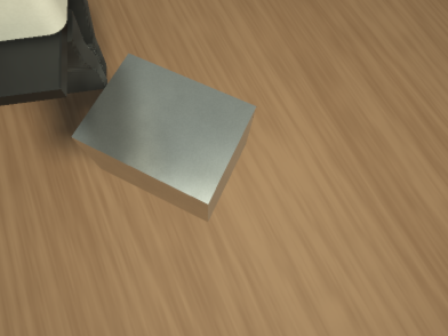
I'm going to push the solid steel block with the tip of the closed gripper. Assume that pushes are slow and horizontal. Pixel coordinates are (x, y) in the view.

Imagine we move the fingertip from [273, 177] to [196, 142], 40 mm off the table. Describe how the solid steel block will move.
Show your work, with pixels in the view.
In the view, it goes mostly left.
The center of mass is at [169, 141]. Projected to the push's height, it's at [166, 130].
The push's line passes through the center of mass.
Pushing left, through the center of mass, slides it with almost no turn.
Answer: It slides along with almost no turn.
